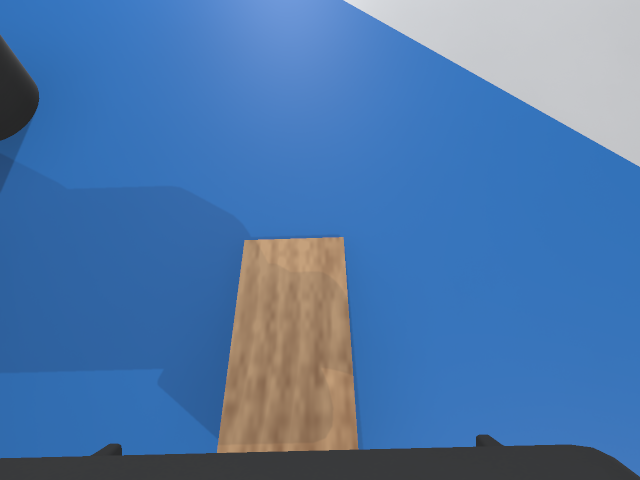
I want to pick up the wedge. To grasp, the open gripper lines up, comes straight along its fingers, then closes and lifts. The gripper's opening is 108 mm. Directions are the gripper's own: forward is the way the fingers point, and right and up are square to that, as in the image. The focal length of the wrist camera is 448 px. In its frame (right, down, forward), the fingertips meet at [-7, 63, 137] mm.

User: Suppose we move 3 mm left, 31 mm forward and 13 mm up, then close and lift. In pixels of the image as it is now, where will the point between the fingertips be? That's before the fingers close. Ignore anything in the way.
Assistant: [294, 374]

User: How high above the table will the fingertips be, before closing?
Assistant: 26 mm

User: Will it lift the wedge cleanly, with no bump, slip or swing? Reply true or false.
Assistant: true
